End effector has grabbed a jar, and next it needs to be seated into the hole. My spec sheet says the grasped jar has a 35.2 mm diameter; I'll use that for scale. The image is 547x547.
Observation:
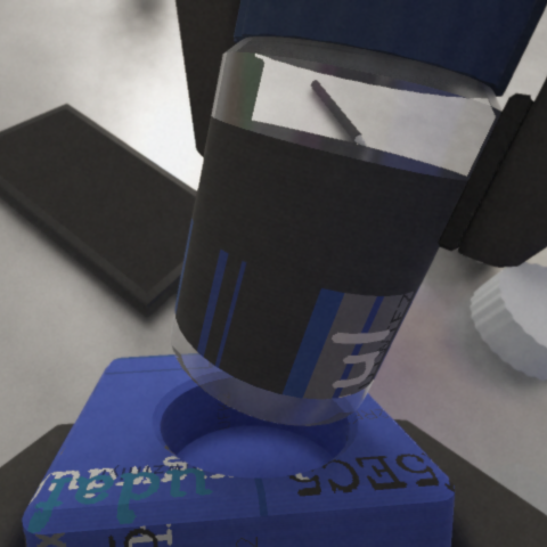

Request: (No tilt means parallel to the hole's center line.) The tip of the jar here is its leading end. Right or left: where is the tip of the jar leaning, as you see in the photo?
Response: left

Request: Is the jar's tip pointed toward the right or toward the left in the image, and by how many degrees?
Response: Toward the left, 15°

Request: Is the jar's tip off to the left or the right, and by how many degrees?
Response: The left, 15°

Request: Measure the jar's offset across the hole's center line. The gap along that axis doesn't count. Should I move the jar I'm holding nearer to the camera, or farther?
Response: I should move it farther.

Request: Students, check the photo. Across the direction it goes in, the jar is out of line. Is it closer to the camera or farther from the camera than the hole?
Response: Closer

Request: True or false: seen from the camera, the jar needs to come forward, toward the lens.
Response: False

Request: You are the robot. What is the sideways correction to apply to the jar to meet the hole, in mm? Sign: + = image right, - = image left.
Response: -3 mm

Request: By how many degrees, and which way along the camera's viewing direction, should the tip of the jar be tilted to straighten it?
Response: 15° toward the camera

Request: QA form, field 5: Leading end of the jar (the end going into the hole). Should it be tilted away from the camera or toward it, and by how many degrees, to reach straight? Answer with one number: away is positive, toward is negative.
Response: -15°

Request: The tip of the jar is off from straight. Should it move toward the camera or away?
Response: toward
